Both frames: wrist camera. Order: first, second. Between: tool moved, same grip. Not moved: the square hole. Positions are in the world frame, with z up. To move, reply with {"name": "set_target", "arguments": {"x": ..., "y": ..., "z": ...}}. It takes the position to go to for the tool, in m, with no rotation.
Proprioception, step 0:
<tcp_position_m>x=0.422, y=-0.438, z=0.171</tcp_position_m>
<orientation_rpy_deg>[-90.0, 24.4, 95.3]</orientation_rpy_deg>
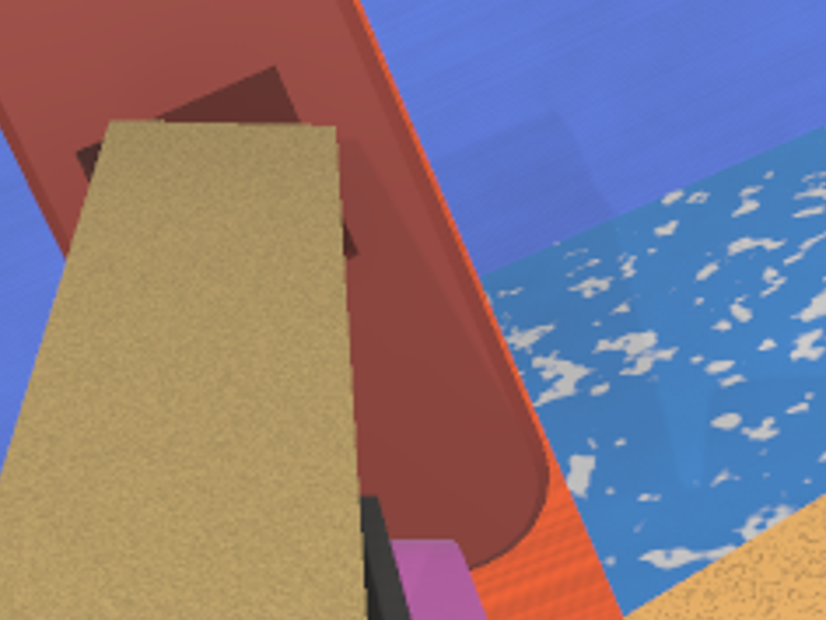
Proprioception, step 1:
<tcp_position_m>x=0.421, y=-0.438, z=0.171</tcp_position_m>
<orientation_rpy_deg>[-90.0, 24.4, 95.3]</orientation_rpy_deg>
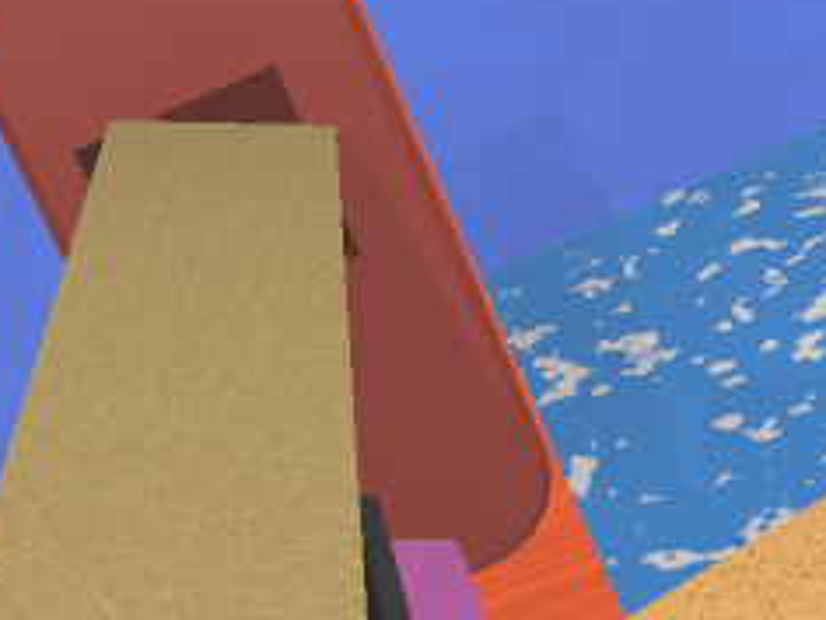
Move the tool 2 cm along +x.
{"name": "set_target", "arguments": {"x": 0.441, "y": -0.438, "z": 0.171}}
